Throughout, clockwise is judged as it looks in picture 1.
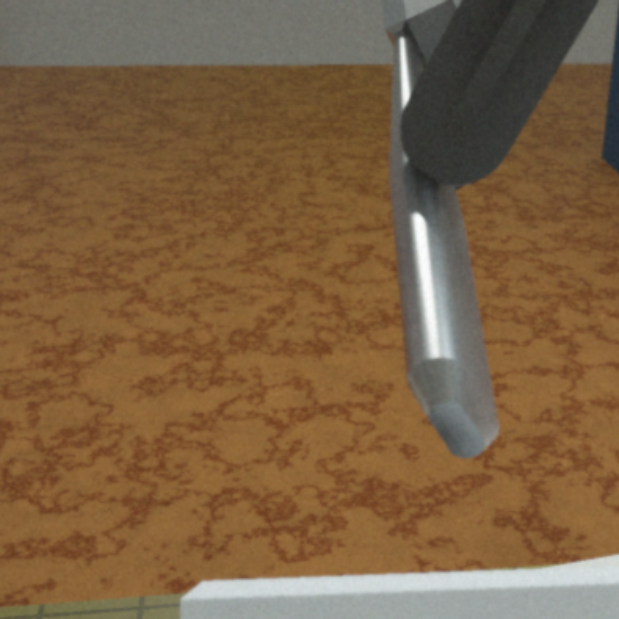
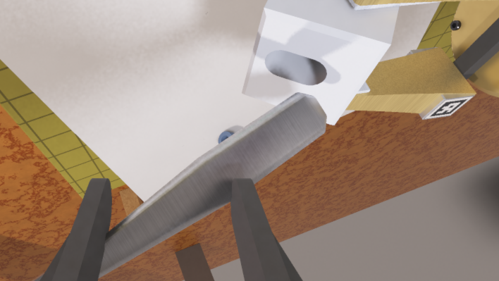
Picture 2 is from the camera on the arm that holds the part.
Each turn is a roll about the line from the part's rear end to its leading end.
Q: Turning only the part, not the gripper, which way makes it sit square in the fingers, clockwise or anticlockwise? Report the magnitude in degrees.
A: Clockwise, 24 deg
